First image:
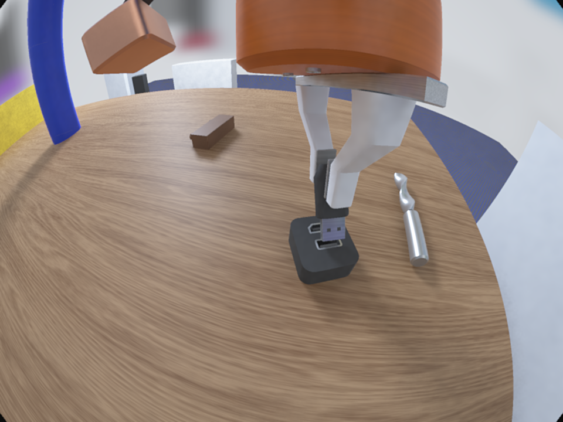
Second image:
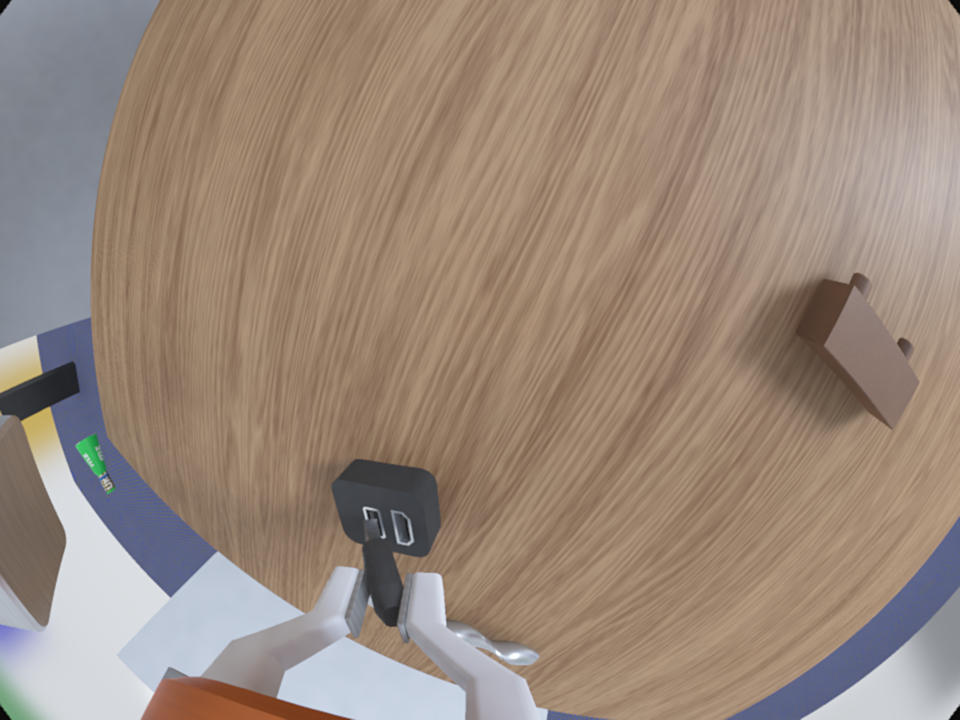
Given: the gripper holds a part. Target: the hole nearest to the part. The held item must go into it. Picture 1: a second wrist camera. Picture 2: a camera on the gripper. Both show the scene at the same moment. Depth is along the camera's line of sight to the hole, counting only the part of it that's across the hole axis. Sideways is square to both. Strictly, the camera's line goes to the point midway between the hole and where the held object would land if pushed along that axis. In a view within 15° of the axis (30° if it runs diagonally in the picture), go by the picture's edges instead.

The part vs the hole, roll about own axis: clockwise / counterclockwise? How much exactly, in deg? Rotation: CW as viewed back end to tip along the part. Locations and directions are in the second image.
clockwise, 8 degrees

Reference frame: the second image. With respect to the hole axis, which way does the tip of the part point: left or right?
left

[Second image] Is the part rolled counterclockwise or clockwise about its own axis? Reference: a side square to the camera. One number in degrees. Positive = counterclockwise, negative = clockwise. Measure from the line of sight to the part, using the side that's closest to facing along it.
-7

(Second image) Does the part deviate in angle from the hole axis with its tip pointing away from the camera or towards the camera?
away

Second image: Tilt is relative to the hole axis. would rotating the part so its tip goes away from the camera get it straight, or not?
no

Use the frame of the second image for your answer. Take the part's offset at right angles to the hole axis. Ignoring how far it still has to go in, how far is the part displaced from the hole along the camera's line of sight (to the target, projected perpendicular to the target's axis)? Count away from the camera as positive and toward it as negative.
+1 mm

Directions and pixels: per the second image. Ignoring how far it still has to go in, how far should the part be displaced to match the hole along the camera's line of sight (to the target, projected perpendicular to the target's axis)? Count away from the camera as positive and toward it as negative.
-1 mm

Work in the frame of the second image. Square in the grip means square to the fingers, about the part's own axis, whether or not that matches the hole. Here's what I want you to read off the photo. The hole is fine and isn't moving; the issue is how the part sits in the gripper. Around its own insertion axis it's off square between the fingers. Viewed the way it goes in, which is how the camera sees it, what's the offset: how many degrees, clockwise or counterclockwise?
8 degrees clockwise
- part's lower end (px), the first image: (332, 238)
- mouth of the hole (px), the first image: (328, 242)
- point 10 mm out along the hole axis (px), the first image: (333, 230)
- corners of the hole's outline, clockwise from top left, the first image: (316, 241), (337, 237), (340, 244), (319, 248)
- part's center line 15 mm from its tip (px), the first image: (332, 210)
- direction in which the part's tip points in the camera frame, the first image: [0.08, 0.98, 0.20]
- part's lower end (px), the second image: (370, 531)
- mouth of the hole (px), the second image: (374, 523)
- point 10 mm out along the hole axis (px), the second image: (362, 541)
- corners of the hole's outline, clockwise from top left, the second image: (365, 508), (377, 511), (383, 536), (371, 533)
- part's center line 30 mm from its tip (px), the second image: (388, 597)
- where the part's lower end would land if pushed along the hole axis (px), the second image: (374, 525)
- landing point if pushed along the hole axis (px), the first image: (331, 242)
